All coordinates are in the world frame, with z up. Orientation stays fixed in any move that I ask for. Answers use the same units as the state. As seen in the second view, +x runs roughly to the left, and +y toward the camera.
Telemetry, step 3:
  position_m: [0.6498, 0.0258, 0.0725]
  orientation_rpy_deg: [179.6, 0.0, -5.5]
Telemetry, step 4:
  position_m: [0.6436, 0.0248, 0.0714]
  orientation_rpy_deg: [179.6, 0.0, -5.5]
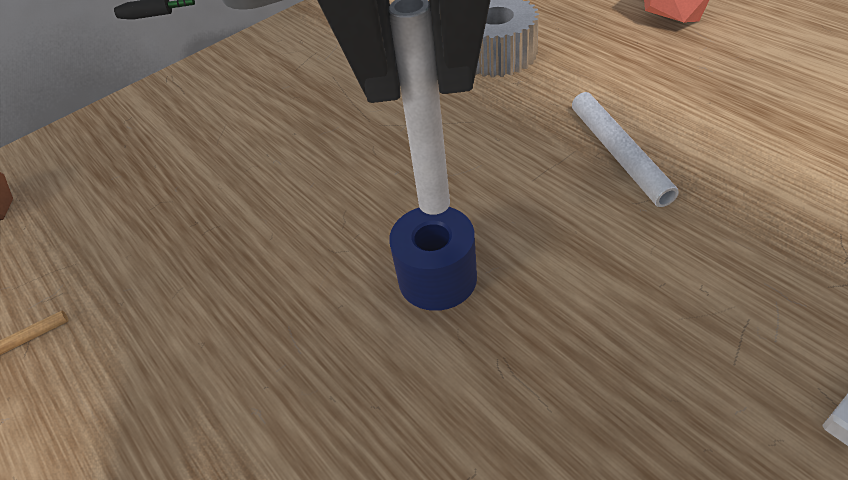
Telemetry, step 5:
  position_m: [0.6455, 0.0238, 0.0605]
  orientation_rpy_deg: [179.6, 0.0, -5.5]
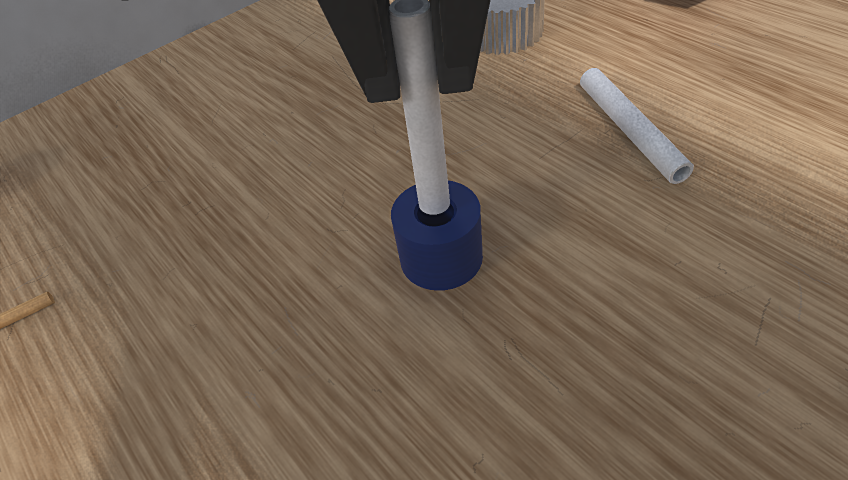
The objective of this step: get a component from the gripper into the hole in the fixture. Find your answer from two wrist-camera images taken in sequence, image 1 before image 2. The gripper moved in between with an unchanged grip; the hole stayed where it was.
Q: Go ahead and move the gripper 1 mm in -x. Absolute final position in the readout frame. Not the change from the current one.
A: [0.6445, 0.0238, 0.0605]
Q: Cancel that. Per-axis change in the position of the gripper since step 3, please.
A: [-0.0043, -0.0020, -0.0120]
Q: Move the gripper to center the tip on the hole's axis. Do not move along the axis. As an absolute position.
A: [0.6456, 0.0246, 0.0605]
